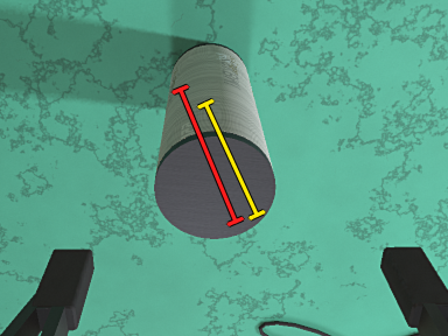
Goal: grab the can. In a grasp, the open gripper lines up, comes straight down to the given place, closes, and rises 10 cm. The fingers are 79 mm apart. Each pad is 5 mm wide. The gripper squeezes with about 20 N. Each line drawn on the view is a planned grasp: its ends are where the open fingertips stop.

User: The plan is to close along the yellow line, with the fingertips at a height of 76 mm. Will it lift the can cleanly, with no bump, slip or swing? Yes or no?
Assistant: No
